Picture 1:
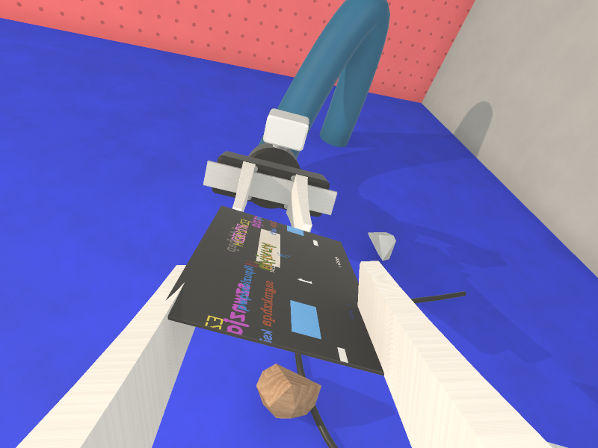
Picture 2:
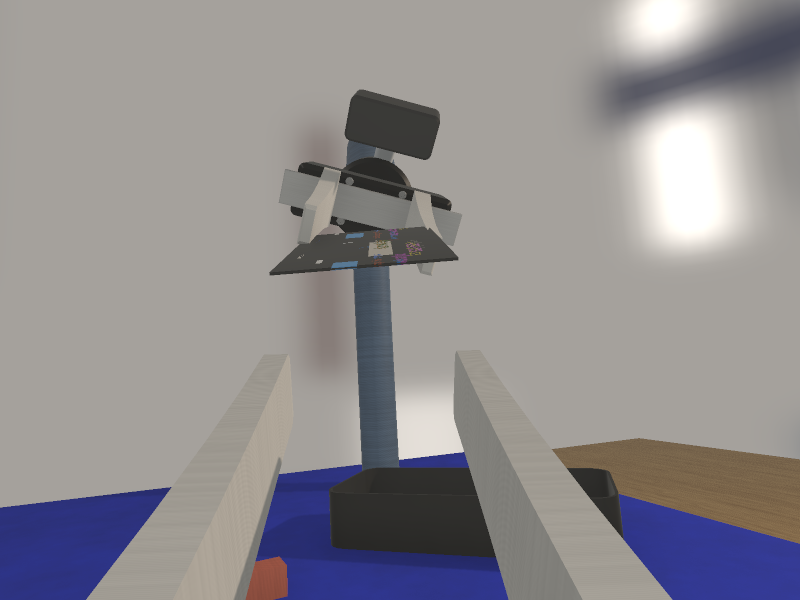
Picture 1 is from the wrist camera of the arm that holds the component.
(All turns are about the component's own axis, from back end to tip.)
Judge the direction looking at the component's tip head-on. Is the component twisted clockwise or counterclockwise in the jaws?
Counterclockwise

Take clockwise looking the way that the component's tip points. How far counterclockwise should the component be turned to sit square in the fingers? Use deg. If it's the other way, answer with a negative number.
+19

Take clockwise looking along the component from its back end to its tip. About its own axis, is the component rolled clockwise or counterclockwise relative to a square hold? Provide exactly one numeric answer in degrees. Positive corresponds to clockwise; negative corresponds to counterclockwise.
+19

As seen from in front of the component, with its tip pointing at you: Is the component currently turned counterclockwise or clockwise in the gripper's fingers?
Counterclockwise
